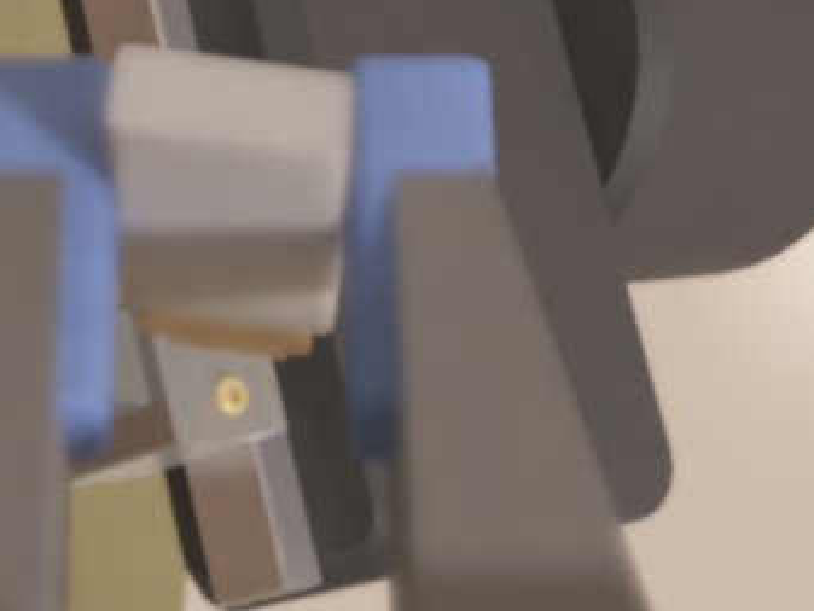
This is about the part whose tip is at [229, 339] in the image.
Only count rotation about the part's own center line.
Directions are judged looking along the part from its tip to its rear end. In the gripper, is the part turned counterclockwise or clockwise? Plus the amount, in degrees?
Counterclockwise, 8°
